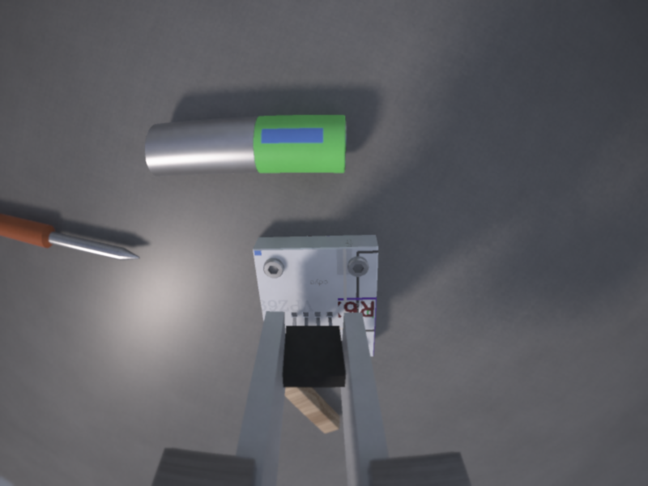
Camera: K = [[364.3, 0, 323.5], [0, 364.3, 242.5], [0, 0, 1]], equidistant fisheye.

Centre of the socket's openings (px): (311, 314)
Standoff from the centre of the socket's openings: 1 mm
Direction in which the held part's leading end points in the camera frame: [-0.04, -0.38, 0.92]
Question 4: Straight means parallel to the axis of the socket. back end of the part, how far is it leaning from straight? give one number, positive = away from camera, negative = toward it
-3°
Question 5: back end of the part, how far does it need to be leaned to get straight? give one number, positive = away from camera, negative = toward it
+3°
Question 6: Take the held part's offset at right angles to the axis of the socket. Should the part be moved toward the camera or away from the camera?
toward the camera
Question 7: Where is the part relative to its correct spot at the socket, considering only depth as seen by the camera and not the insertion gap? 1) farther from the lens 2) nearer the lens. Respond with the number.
1
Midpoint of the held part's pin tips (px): (312, 318)
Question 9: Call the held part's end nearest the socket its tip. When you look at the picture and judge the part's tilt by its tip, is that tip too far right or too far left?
The tip is too far left.
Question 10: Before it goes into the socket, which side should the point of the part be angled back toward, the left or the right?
It should be angled back toward the right.
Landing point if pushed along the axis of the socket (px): (312, 317)
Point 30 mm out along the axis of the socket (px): (303, 389)
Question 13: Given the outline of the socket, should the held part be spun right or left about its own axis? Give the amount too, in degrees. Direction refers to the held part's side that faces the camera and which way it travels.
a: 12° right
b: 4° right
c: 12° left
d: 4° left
d
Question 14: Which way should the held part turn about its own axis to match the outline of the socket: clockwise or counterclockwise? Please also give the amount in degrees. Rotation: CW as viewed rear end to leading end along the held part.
Counterclockwise, 4°
